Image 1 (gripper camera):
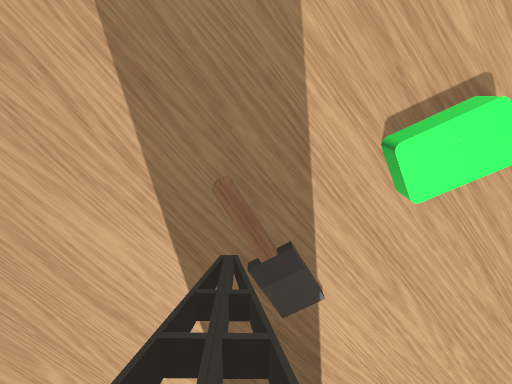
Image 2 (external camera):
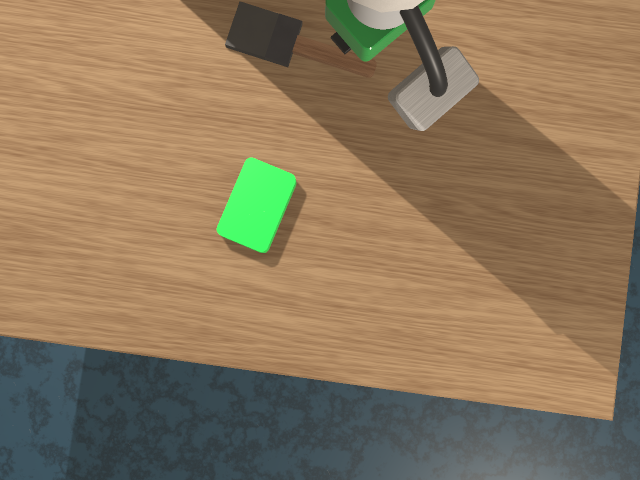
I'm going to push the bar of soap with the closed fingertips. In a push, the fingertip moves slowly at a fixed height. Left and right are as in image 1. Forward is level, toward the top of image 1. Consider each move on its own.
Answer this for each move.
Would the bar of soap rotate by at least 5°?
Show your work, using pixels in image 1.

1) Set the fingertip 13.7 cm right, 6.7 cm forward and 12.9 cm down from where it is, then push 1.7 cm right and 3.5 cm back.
Center of mass: [446, 150]
Path: [415, 94] to [427, 139]
Looking along the push, its line passes 1.1 cm right of the center of mass.
Pushing on the right turns it counterclockwise.
Answer: Yes

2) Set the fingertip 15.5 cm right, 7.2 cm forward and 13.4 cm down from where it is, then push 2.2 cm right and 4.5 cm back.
Center of mass: [446, 150]
Path: [435, 87] to [449, 143]
Looking along the push, its line passes 0.8 cm left of the center of mass.
Pushing on the left turns it clockwise.
Answer: Yes

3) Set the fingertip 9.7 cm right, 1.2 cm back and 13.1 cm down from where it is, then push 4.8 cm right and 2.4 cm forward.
Center of mass: [446, 150]
Path: [351, 188] to [411, 162]
Looking along the push, its line passes 0.1 cm left of the center of mass.
That leaves almost no lever to turn it.
Answer: No

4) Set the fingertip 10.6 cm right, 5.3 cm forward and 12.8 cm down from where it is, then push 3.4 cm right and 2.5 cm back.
Center of mass: [446, 150]
Path: [374, 113] to [410, 144]
Looking along the push, its line passes 1.5 cm right of the center of mass.
Pushing on the right turns it counterclockwise.
Answer: Yes

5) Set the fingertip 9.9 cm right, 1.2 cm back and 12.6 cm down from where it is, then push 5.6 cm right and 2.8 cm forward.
Center of mass: [446, 150]
Path: [355, 190] to [427, 158]
The line of the push goes through the center of mass.
That leaves almost no lever to turn it.
Answer: No
